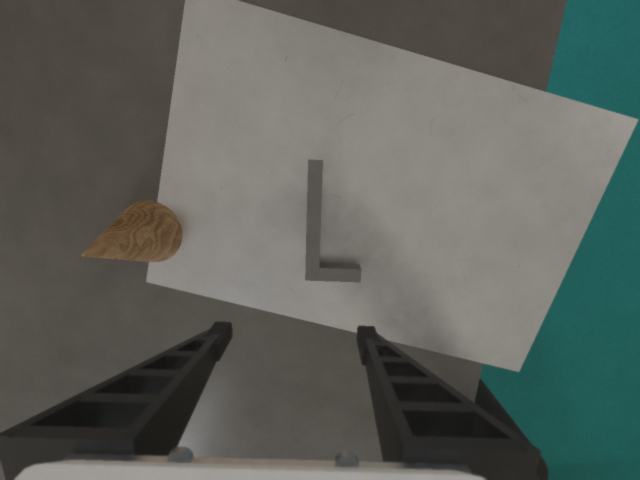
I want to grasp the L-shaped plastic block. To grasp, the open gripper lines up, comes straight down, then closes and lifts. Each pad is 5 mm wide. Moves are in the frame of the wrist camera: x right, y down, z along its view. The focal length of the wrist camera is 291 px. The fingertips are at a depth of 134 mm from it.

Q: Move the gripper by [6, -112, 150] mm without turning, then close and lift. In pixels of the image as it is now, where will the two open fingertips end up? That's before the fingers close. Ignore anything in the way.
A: [285, 167] and [343, 169]

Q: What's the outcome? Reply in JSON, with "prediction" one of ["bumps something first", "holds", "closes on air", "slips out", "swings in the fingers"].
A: {"prediction": "holds"}

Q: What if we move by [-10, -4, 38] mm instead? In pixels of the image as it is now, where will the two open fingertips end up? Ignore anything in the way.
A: [234, 303] and [330, 305]

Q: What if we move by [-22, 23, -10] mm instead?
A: [175, 391] and [308, 395]

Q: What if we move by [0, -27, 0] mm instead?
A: [232, 270] and [356, 273]

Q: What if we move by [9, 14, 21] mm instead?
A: [261, 343] and [368, 346]
